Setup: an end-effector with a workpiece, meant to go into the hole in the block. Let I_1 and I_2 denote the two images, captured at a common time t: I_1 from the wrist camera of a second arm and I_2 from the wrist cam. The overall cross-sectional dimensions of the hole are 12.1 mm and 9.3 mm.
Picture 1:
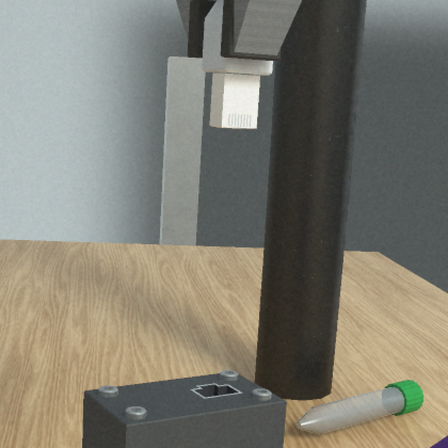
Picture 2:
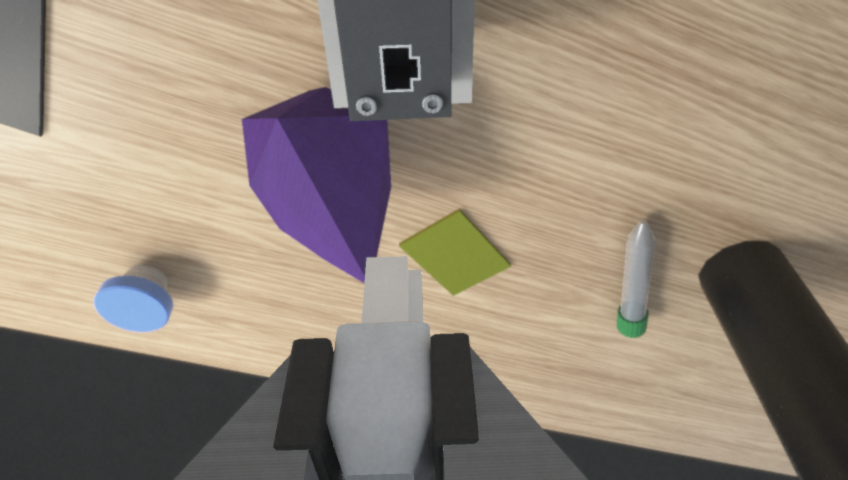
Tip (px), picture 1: (232, 127)
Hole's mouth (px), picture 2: (396, 69)
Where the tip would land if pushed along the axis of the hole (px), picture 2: (396, 69)
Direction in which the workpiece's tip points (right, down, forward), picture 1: [-0.06, 0.97, 0.22]
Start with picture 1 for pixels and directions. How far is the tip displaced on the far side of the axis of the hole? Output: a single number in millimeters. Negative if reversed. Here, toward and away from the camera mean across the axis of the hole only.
0.0
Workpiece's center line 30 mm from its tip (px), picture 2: (383, 450)
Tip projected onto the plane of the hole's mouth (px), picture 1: (216, 391)
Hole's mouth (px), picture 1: (216, 391)
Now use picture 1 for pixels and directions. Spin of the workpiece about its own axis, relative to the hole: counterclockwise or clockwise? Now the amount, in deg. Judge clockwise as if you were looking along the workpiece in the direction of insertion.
0°
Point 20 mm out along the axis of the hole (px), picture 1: (220, 328)
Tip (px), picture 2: (389, 280)
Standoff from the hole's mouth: 79.0 mm
